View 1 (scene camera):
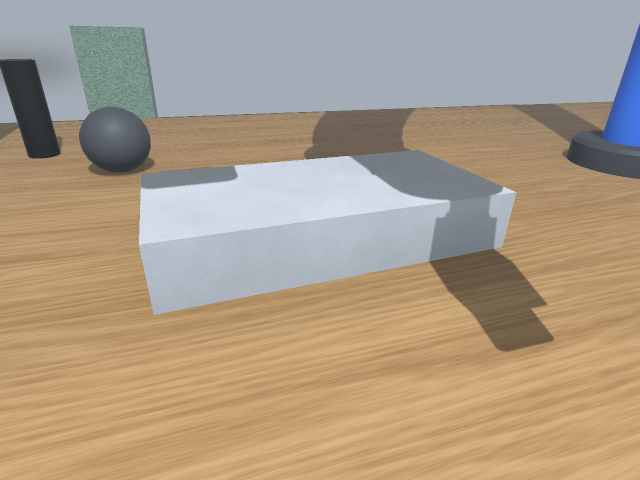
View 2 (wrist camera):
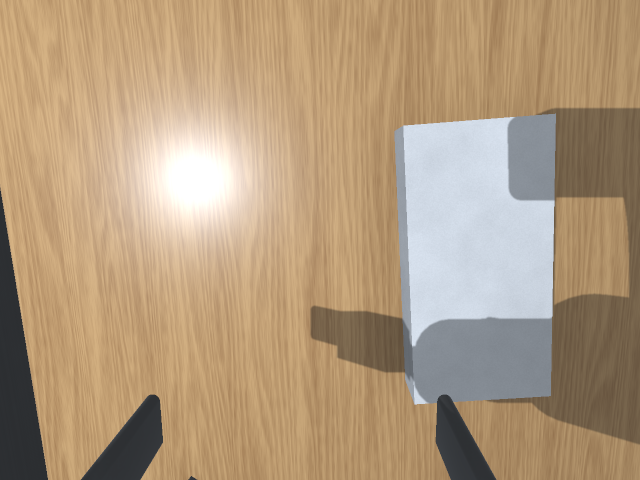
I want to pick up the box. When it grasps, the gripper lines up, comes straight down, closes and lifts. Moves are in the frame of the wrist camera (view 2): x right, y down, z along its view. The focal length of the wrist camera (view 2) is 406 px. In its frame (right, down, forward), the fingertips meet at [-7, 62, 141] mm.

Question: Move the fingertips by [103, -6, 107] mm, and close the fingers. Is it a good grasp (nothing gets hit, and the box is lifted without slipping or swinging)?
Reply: Yes.

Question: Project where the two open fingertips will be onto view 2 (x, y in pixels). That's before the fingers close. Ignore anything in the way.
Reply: [398, 331] and [555, 331]

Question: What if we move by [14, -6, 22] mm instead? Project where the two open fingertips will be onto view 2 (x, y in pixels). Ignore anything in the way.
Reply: [219, 381] and [455, 381]

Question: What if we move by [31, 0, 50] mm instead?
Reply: [268, 372] and [470, 372]
